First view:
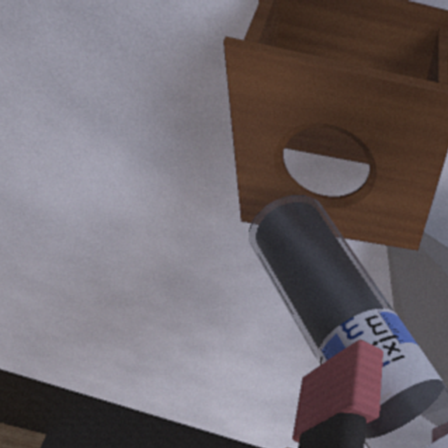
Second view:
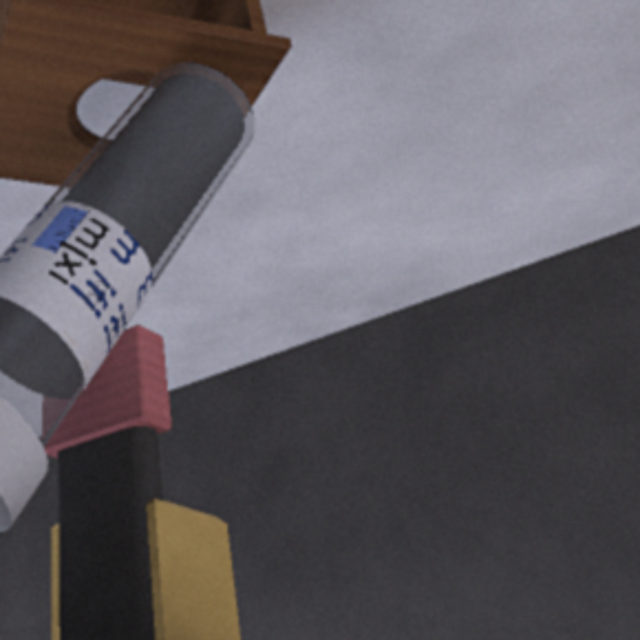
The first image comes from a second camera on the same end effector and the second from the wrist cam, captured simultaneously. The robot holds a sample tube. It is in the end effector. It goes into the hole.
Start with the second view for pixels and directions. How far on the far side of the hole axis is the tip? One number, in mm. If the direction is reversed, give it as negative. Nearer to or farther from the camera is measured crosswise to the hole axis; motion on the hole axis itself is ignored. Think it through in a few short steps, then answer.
The second view: tip at [201, 110], hole at [131, 115]
The first view: tip at [286, 225], hole at [325, 169]
Let g be the gap along the axis, d the offset away from the second view's camera, and s the offset to the right in the second view
s ≈ 13.1 mm
In the second view it looks 0.2 mm out along the axis: 0.75 g + 0.66 d - 0.04 s = 0.2
In the first view it looks 16.1 mm out along the axis: 0.63 g - 0.68 d + 0.38 s = 16.1
Solving: g = 8.5 mm, d = -8.5 mm
=> -8.5
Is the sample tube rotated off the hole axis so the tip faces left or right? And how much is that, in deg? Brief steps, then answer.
Tip at [201, 110]
50 mm back along its center line: [55, 301]
If it were straight, that would be at [238, 367]
The difference has a component of 173.9 px left
At about 6.9 px/mm, that's 173.9 / 6.9 = 25.2 mm
Its back end leans asin(25.2 / 50) = 30° that way, so its tip points right
=> 30° right
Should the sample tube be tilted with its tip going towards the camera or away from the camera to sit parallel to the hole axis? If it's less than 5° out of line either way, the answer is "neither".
towards
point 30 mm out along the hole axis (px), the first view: [309, 257]
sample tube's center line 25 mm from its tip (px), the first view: [329, 294]
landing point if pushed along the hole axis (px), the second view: [196, 76]
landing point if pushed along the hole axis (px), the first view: [291, 203]
